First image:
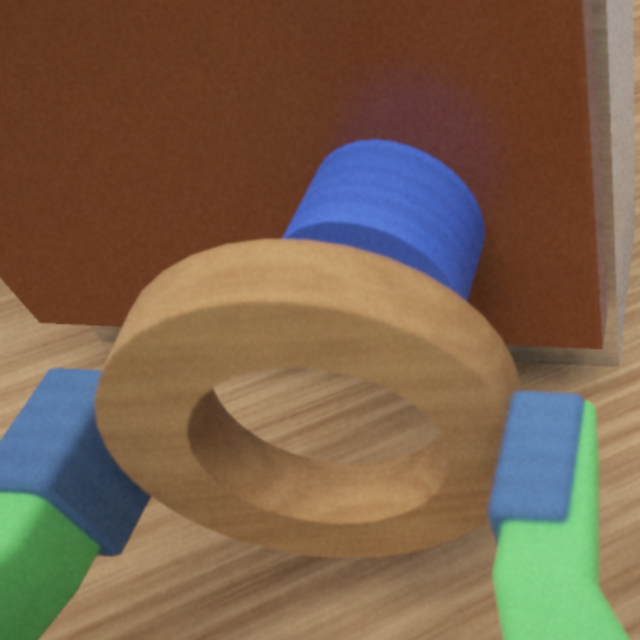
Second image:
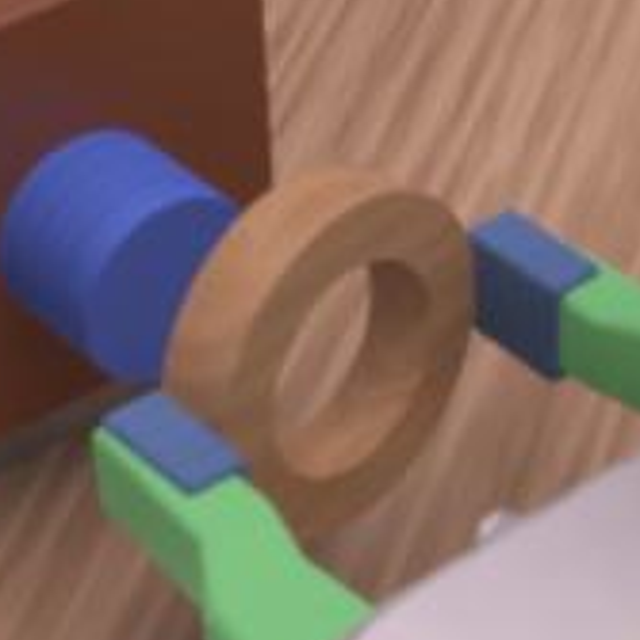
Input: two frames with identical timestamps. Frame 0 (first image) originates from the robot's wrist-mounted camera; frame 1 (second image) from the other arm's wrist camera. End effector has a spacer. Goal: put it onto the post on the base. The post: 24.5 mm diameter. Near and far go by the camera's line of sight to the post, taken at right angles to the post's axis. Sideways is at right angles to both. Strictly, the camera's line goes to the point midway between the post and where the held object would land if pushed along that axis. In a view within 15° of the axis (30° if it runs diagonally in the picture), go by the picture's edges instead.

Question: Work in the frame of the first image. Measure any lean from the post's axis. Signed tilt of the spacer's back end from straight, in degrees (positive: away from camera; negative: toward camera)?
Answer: -7°
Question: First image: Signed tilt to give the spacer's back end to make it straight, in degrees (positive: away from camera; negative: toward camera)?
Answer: +7°
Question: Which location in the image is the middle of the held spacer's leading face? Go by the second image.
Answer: (292, 339)
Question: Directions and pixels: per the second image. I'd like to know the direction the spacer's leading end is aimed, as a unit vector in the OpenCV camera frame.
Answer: [-0.81, -0.38, 0.44]
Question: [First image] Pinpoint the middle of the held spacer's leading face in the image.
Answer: (336, 393)
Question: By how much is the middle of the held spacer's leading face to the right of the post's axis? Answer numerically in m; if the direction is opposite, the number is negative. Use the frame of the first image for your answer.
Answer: 0.000
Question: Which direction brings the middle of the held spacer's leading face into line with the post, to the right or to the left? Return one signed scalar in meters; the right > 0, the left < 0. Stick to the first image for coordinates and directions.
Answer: 0.000
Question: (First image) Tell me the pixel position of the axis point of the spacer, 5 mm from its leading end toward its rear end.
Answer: (330, 425)
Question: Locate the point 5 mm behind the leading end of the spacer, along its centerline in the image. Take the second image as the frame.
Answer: (325, 355)
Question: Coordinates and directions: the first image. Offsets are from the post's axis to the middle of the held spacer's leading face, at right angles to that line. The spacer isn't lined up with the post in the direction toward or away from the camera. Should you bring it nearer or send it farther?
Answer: Farther
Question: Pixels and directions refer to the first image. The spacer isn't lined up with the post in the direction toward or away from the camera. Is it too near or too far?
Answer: Too near
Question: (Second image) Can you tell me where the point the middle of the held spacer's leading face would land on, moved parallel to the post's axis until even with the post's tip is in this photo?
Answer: (188, 261)
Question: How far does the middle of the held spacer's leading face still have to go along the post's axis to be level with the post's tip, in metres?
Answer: 0.019 m
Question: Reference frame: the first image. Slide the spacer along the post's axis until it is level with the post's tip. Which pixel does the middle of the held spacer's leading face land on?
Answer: (379, 282)
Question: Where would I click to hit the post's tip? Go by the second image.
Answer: (174, 290)
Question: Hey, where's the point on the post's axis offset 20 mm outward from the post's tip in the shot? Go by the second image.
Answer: (282, 372)
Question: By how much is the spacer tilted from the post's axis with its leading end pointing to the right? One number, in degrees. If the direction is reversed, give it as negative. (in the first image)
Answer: -7
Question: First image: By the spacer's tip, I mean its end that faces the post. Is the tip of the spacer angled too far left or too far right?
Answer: Too far left
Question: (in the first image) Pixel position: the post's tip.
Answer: (368, 299)
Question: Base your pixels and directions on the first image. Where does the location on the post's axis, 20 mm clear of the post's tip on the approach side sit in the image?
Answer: (323, 414)
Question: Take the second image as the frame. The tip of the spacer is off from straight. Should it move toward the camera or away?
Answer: away
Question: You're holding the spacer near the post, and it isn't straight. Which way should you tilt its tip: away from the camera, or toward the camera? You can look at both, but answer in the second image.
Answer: away
